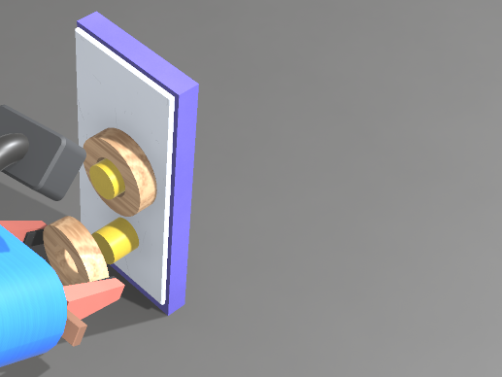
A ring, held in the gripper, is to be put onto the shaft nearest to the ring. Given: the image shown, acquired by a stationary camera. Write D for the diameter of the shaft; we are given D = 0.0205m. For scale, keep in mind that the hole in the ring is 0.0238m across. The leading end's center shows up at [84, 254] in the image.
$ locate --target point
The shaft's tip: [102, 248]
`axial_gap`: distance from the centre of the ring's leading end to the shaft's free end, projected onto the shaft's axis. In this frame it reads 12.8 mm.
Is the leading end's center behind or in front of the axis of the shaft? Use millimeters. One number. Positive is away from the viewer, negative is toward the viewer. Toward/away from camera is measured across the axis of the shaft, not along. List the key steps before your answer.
Leading end at [84, 254], shaft at [102, 248]
Gap along the axis ≈ 12.8 mm
Pushed straight on, it lands at [102, 243]
Its miss has a component of 2.8 px toward the viewer
Scale that way ≈ 0.78 px/mm
Offset = 2.8 / 0.78 = 3.6 mm
So: -3.6

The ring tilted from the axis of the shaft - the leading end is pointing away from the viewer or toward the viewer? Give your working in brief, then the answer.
Leading end at [84, 254]
10 mm back along its center line: [69, 262]
If it were straight, that would be at [70, 263]
The difference has a component of 0.5 px away from the viewer
At about 0.74 px/mm, that's 0.5 / 0.74 = 0.7 mm
Its tail end leans asin(0.7 / 10) = 4° that way, so its leading end points toward the viewer
So: toward

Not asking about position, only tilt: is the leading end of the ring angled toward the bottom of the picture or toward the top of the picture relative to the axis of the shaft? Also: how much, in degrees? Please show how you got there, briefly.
Leading end at [84, 254]
10 mm back along its center line: [69, 262]
If it were straight, that would be at [70, 263]
The difference has a component of 1.3 px toward the top of the picture
At about 1.82 px/mm, that's 1.3 / 1.82 = 0.7 mm
Its tail end leans asin(0.7 / 10) = 4° that way, so its leading end points toward the bottom of the picture
So: 4° down

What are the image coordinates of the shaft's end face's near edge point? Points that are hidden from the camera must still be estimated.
[109, 244]

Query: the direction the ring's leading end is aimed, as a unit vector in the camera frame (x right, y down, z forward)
[0.80, -0.41, 0.44]
